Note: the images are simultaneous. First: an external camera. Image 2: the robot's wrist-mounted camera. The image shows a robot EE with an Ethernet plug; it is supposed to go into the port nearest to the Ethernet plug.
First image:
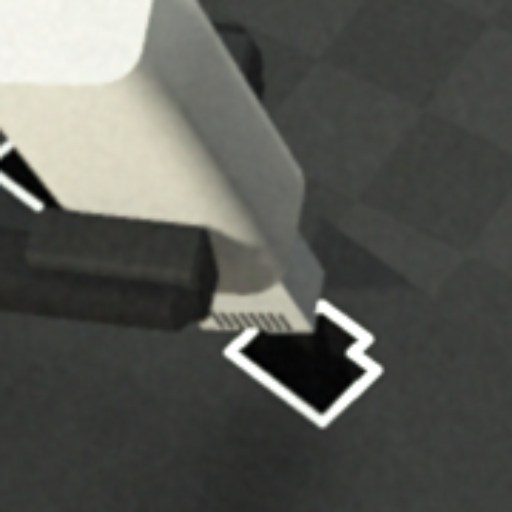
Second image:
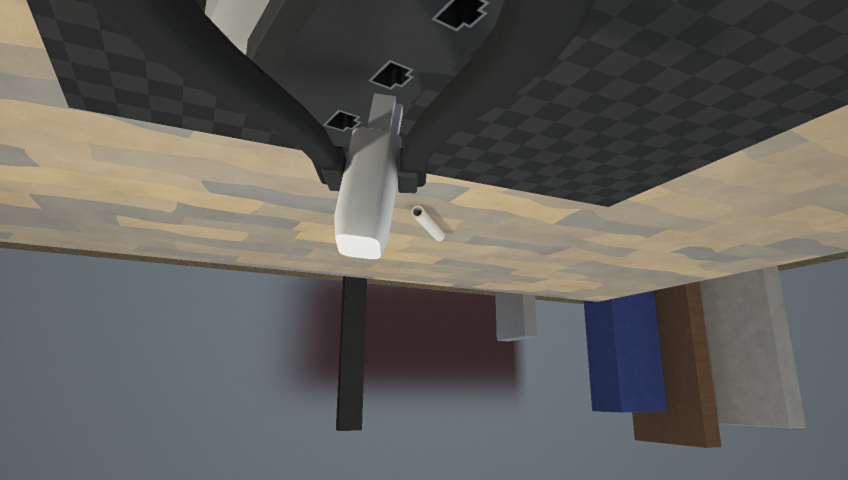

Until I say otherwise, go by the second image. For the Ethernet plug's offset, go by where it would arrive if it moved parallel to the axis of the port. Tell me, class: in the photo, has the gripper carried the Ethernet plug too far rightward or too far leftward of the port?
It has carried it too far leftward.
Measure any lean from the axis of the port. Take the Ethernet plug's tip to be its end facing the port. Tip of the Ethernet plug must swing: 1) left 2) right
1
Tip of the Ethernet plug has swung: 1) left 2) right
2
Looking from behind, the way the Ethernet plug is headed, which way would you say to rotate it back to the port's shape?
Clockwise.
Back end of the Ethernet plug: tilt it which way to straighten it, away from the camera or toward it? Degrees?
Away from the camera, 9.4°
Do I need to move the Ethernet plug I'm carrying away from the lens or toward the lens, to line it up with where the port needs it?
I need to move it away from the lens.
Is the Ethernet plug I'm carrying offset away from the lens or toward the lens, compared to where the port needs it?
It's offset toward the lens.
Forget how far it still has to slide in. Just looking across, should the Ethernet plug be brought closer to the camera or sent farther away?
farther away
